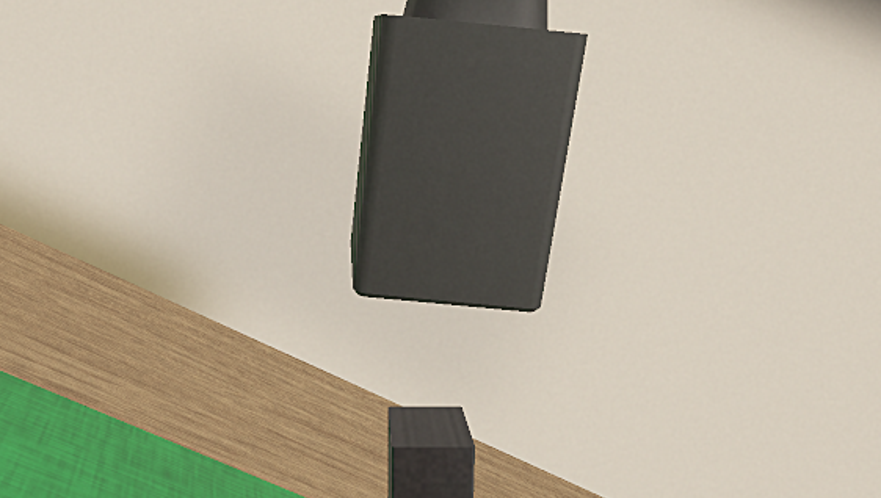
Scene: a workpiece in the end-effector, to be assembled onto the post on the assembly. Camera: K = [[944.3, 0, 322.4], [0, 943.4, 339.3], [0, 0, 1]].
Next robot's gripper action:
Tilt the workpiece's back end 6° left and 3° away from the camera, pivoting on its leading end. Shift the workpiece 0.22 cm away from the camera. Then guide it straight on.
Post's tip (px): (428, 425)
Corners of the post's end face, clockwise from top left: (387, 406), (461, 406), (475, 447), (391, 447)
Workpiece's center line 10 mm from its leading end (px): (456, 122)
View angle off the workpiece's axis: 76°
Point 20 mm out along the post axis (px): (433, 140)
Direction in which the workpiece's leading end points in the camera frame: [-0.09, 0.94, 0.32]
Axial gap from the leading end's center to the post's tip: 1.13 cm
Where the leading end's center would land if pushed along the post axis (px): (433, 436)
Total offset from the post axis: 0.23 cm
